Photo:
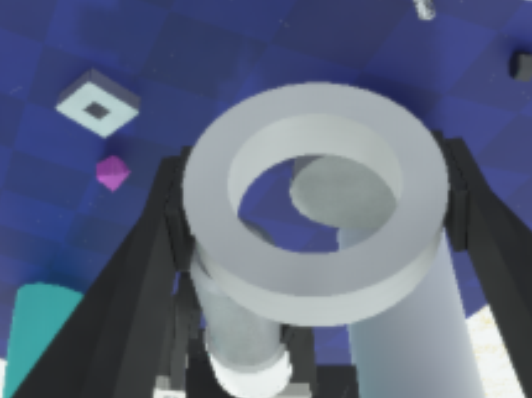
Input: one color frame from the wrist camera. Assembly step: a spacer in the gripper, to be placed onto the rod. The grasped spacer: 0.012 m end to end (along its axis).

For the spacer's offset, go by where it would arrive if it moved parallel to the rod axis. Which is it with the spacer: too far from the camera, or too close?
Too close to the camera, 3.1 mm.
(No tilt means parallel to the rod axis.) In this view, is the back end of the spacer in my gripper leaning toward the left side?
Yes
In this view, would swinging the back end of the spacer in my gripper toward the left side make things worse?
Yes
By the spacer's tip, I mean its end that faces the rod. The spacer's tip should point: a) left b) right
a
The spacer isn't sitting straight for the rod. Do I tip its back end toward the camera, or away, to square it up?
Toward
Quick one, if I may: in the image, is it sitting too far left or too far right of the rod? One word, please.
right
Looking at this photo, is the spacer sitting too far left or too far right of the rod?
It's sitting too far right.
